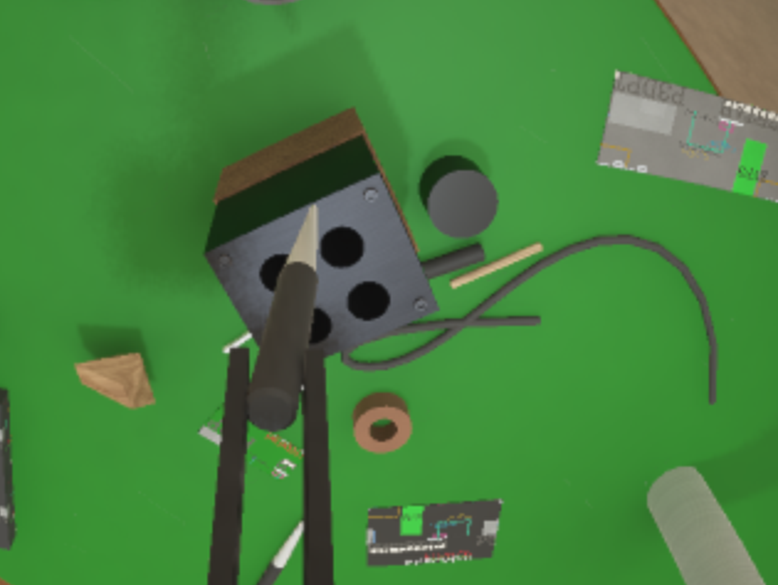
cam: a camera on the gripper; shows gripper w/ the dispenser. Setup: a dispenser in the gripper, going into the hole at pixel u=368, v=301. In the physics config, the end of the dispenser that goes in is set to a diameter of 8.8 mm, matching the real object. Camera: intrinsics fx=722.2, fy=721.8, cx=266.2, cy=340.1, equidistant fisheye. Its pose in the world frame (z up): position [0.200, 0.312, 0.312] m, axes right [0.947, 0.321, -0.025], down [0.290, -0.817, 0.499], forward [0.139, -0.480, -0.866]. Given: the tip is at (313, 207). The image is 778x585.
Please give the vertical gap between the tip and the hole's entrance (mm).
10 mm

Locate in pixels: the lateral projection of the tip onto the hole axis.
(371, 315)

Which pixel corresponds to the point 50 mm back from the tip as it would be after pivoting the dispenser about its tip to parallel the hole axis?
(320, 273)

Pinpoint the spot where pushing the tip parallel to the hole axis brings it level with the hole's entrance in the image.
(312, 196)

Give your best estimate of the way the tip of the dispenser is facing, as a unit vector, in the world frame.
[0.10, 0.03, -0.99]

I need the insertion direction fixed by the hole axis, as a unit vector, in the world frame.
[0.00, 0.00, -1.00]

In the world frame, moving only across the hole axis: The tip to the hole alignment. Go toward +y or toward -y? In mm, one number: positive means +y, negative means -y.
-29

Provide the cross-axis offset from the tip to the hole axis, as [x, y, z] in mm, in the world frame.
[31.7, -29.5, 0.0]

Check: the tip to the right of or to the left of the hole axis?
Left

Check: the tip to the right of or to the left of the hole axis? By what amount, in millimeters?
Left, 12 mm

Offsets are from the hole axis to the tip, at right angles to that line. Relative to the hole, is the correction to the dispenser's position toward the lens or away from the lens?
Away from the lens

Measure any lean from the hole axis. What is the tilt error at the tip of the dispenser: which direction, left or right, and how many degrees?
Right, 5.8°

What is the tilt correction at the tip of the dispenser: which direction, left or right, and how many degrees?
Left, 5.8°
